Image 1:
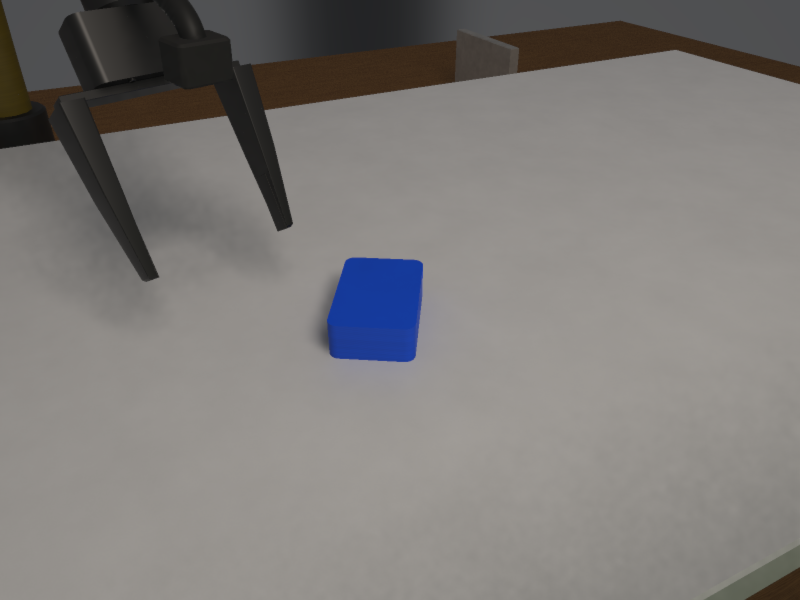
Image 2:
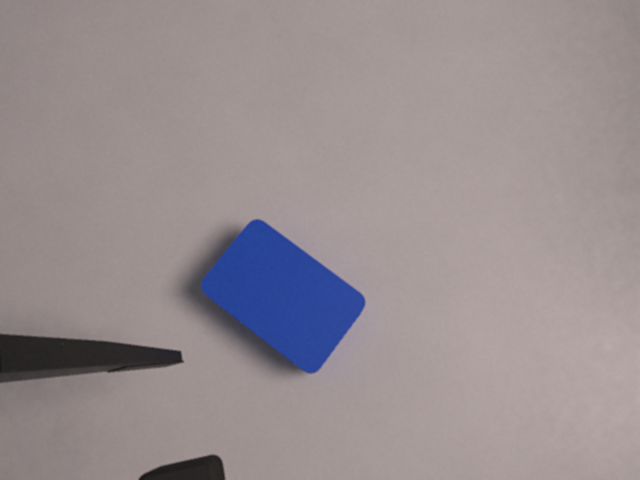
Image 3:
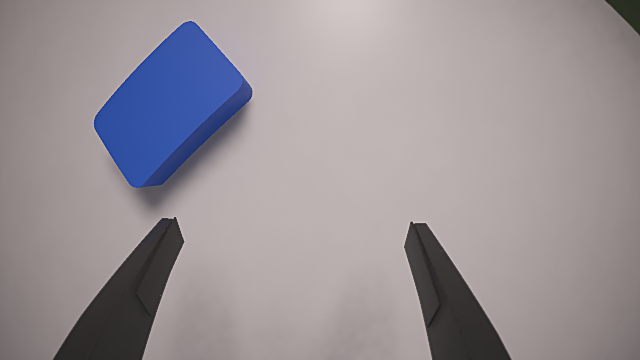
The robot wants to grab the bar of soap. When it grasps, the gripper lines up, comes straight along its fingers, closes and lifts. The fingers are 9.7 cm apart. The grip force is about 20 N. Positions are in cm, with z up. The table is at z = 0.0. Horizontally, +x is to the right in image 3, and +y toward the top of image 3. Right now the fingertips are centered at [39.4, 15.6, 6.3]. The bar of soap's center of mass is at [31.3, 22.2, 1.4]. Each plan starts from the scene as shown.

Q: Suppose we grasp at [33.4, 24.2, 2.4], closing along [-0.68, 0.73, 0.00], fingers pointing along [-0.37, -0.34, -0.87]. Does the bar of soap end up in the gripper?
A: Yes

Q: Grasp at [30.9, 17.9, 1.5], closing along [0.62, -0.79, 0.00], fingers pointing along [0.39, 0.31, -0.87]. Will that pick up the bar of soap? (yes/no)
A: no

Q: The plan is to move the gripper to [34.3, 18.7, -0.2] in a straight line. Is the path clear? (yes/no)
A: no
